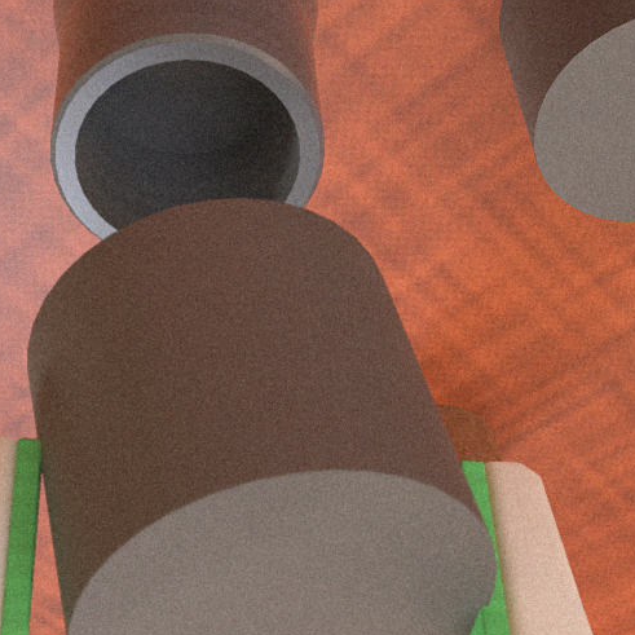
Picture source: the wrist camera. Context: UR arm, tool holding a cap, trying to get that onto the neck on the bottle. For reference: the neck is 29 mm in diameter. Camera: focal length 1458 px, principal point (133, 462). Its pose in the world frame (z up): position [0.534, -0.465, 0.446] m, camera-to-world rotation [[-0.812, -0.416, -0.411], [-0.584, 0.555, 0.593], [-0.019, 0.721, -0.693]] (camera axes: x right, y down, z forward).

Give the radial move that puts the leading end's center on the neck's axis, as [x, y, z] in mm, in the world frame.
[1.7, 0.7, 0.0]
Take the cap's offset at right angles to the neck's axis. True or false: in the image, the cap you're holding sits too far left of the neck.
False
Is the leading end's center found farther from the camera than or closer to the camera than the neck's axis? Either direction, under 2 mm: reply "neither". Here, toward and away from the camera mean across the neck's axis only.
neither
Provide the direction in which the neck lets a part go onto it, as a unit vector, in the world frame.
[0.00, 0.00, -1.00]
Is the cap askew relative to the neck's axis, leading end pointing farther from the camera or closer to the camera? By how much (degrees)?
closer, 2 degrees
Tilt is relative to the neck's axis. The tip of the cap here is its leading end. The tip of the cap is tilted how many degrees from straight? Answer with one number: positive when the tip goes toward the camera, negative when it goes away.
+2°
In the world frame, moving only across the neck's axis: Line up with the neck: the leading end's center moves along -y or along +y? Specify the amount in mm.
+y, 1 mm
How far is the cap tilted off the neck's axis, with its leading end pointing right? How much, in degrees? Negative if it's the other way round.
-10
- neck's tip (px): (187, 160)
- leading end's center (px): (209, 345)
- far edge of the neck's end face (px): (189, 264)
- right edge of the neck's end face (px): (319, 156)
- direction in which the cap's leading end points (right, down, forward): [-0.15, -0.73, 0.67]
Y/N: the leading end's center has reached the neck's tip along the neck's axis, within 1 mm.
no
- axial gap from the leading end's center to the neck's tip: 29 mm
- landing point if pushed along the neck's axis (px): (204, 163)
